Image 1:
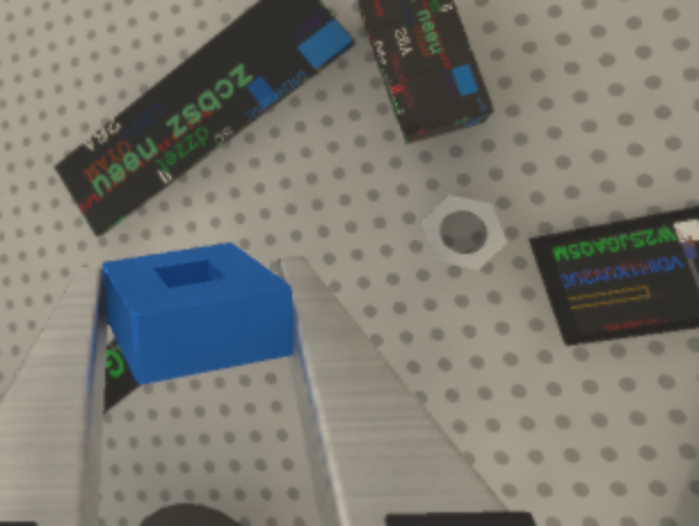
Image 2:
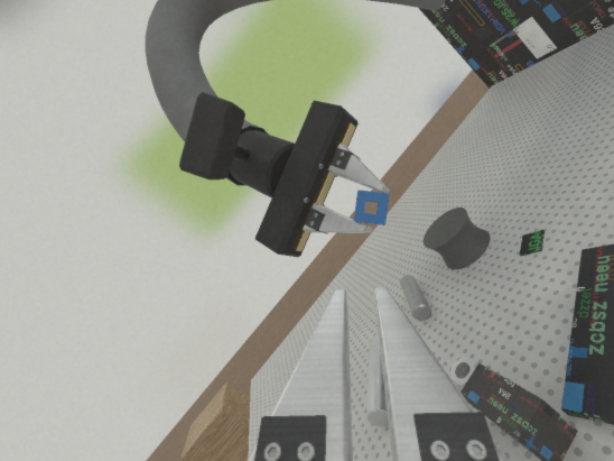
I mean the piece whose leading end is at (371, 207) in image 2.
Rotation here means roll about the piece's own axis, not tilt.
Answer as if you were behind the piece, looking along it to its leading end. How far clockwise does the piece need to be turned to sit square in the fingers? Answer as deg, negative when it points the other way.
-16
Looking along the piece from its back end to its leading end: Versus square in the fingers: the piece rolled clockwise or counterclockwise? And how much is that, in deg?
Clockwise, 16°
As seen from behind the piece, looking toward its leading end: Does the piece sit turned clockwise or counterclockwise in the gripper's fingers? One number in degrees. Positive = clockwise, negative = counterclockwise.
16
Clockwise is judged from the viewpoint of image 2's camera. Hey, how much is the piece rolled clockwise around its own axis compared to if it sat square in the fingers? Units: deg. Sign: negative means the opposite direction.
-16
